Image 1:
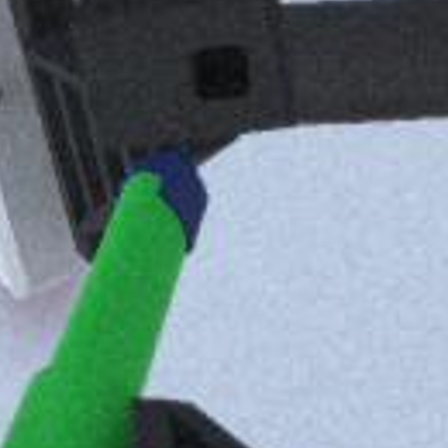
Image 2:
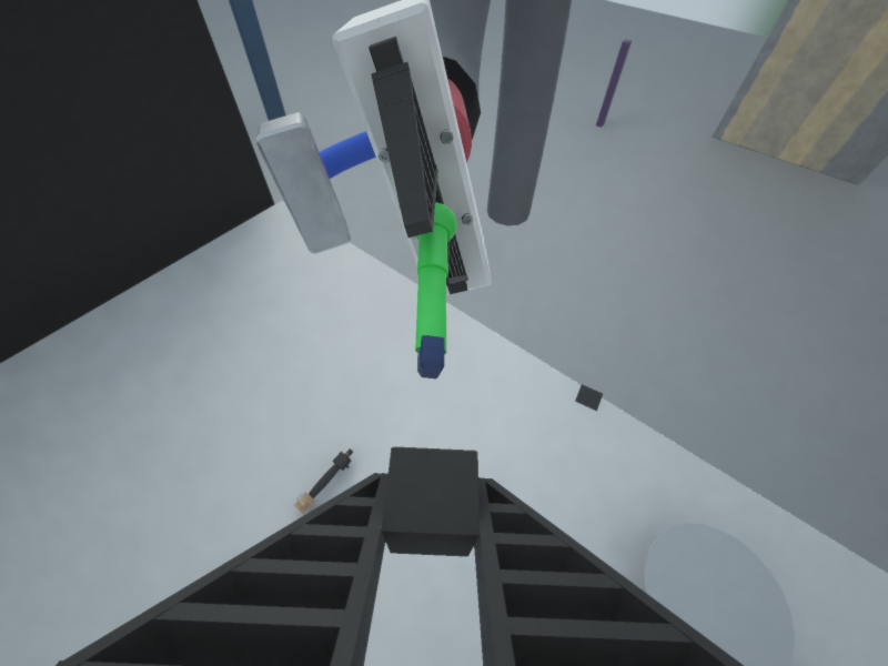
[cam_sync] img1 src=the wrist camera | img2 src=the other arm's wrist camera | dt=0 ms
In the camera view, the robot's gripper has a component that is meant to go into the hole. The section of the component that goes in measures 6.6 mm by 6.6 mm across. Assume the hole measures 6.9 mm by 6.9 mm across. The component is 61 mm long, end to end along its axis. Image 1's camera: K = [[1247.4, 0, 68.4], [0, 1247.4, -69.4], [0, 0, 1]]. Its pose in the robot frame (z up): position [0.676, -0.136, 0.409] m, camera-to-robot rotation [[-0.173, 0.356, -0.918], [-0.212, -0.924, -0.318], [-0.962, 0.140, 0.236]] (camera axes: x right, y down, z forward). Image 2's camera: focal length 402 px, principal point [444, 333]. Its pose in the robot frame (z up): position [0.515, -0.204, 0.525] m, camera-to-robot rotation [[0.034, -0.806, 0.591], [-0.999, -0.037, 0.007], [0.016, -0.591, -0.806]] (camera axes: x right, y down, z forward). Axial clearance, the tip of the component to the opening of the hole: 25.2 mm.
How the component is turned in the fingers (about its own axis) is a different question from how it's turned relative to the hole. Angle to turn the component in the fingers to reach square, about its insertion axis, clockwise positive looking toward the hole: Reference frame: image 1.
+30°
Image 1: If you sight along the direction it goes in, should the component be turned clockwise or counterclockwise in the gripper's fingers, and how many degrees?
Clockwise, 30 degrees
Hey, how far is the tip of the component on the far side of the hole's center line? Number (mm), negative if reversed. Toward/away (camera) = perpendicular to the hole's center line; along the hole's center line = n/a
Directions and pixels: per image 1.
-1
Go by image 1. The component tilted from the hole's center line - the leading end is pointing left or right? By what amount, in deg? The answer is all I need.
Right, 6°
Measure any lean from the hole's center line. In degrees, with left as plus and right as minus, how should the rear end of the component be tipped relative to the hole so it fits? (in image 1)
-6°
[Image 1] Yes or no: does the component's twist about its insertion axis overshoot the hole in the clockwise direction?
No
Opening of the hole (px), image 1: [220, 72]
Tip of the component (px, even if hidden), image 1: [172, 174]
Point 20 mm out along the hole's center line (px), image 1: [211, 162]
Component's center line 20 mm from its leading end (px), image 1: [127, 295]
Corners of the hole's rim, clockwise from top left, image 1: [185, 50], [243, 42], [254, 94], [197, 102]
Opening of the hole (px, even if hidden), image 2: [434, 473]
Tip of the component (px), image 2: [430, 374]
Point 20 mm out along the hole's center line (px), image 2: [437, 398]
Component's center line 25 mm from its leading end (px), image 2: [431, 299]
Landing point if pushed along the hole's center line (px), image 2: [424, 468]
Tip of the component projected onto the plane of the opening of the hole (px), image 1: [188, 59]
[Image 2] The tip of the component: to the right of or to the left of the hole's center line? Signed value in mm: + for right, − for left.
-2
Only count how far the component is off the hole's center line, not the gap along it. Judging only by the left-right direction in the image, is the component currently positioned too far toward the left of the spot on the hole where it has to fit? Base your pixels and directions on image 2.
Yes
